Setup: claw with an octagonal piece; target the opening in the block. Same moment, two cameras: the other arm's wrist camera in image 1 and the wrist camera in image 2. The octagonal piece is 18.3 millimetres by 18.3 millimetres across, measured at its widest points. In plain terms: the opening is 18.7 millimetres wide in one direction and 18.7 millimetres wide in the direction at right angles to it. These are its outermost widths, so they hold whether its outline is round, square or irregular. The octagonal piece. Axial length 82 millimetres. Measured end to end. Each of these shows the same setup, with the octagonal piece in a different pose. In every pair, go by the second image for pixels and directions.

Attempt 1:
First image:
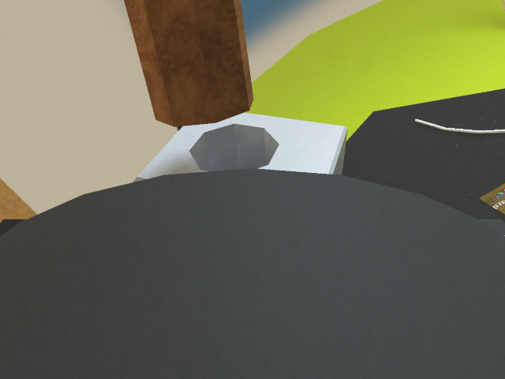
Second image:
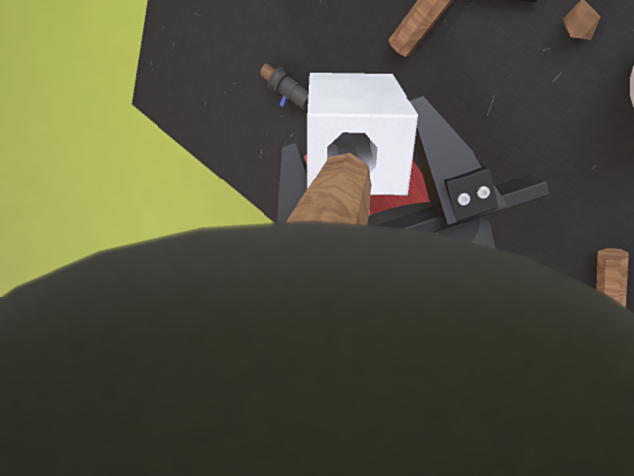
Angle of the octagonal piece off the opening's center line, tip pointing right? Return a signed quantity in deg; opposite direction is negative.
6
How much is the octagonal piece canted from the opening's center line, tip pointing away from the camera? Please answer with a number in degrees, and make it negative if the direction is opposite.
12
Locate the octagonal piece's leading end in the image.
(344, 180)

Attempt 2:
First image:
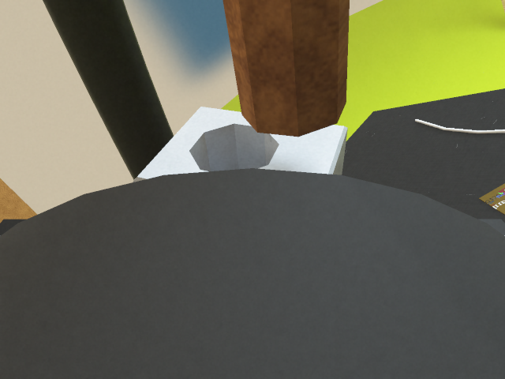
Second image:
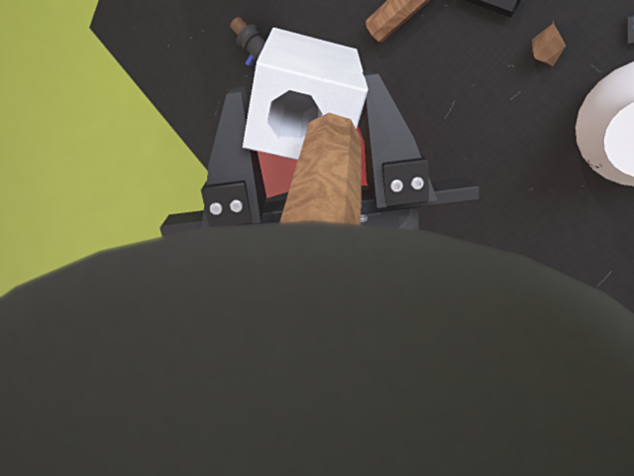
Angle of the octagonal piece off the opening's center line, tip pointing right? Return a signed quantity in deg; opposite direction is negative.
4
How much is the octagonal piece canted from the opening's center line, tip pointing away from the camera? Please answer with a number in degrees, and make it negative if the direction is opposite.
1
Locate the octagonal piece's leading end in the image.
(331, 140)
